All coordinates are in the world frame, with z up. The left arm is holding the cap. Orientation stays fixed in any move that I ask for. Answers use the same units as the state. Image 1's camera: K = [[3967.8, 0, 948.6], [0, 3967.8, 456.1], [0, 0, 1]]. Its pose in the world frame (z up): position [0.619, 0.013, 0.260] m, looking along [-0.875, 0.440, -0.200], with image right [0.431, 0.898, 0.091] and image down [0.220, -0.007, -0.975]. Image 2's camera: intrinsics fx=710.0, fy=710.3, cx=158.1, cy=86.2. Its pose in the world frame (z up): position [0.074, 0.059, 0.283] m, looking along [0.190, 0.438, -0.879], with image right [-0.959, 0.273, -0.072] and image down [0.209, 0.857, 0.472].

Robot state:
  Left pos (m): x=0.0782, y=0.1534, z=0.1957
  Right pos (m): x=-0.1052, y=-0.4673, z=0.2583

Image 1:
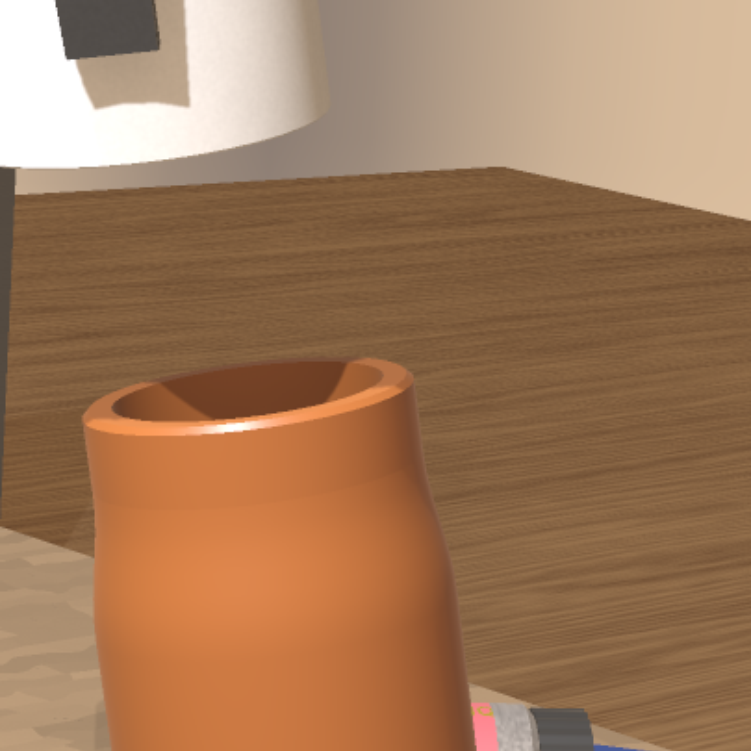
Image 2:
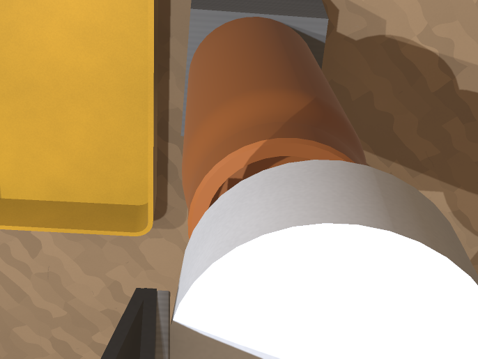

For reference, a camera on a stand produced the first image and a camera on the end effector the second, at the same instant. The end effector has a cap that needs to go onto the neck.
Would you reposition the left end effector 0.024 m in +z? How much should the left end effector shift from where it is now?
x=0.0000, y=0.0000, z=0.0240
